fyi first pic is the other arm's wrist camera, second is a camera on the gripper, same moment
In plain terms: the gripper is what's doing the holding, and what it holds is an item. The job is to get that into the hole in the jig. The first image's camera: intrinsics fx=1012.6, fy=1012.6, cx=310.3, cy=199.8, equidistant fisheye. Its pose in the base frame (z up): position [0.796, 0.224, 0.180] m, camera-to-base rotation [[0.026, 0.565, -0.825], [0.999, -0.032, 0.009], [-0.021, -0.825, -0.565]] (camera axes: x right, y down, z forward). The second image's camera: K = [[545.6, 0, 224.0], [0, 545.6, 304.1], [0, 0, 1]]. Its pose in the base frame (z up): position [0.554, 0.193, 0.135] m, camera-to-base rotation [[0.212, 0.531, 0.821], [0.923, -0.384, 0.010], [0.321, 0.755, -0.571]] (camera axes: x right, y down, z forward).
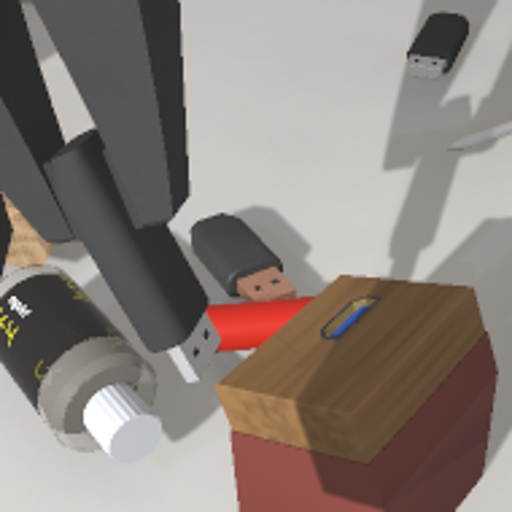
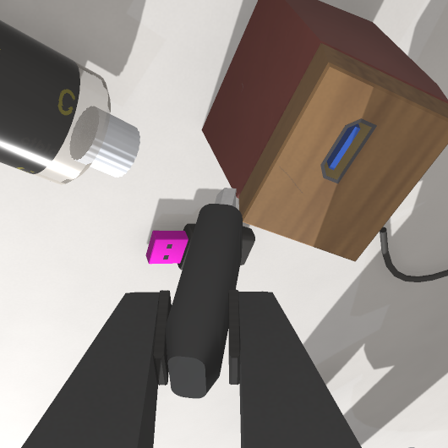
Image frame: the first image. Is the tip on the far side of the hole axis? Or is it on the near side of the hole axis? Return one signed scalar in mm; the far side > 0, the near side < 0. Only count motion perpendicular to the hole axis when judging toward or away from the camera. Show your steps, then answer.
The first image: tip at [202, 363], hole at [348, 316]
The second image: tip at [226, 212], hole at [344, 150]
Let g be the gap along the axis, d the offset away from the first image's camera, and s the offset to the right in the first image
s ≈ -30.5 mm
In the first image it looks 0.1 mm out along the axis: 0.88 g + 0.47 d + 0.04 s = 0.1
In the second image it looks 3.1 mm out along the axis: 0.52 g - 0.85 d - 0.02 s = 3.1
Solving: g = 2.3 mm, d = -1.5 mm
=> -1.5
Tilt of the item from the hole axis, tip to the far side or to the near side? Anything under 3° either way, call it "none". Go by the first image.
near side
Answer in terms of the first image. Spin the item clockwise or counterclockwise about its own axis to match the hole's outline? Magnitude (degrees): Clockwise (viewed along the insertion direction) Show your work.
Across its tip, its midline runs from [192, 365] to [211, 360]
Matched to the hole, that would run from [195, 362] to [209, 363]
So it's rolled about 24° counterclockwise
=> 24° clockwise
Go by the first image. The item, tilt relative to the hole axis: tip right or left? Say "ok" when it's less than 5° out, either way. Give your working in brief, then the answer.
Tip at [202, 363]
50 mm back along its center line: [75, 144]
If it were straight, that would be at [110, 132]
The difference has a component of 38.8 px left
At about 5.46 px/mm, that's 38.8 / 5.46 = 7.1 mm
Its back end leans asin(7.1 / 50) = 8° that way, so its tip points right
=> right
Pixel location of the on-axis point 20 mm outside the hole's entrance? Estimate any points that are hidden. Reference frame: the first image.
[319, 229]
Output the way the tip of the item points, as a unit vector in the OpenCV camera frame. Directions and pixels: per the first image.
[0.43, 0.85, 0.31]
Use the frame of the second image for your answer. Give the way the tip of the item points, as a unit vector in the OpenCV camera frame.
[0.14, -0.70, 0.70]
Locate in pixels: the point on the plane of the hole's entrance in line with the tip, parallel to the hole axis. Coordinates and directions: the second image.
[226, 206]
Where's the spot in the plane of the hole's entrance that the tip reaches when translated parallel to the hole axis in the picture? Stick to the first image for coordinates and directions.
[205, 372]
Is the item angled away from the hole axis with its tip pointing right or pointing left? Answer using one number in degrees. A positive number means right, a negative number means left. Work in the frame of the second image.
9
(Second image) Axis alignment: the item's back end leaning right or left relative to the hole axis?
left
